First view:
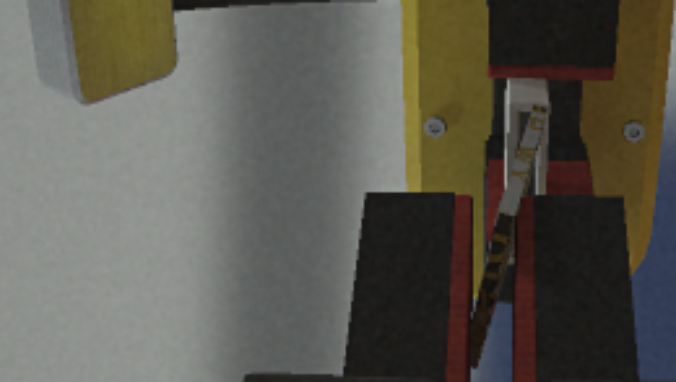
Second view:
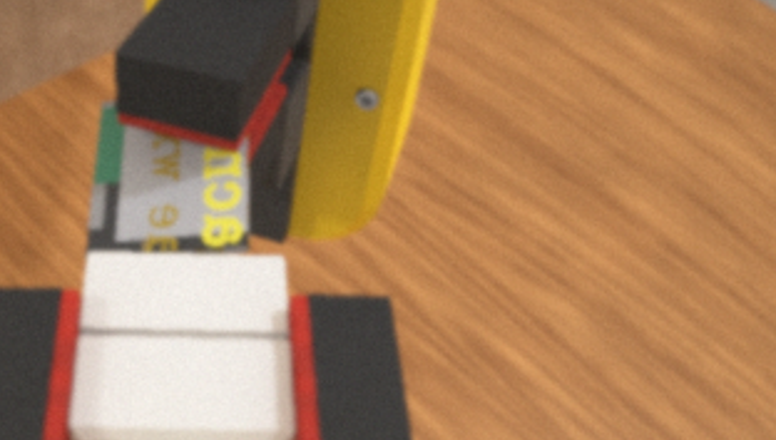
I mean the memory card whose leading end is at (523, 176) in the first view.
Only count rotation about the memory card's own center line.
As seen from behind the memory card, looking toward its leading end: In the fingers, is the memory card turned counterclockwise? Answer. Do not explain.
no
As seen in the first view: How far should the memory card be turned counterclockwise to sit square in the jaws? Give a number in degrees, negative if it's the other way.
11
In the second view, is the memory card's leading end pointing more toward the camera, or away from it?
toward
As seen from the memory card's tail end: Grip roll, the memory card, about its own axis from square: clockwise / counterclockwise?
clockwise
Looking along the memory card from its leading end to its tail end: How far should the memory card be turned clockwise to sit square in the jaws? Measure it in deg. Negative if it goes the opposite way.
11
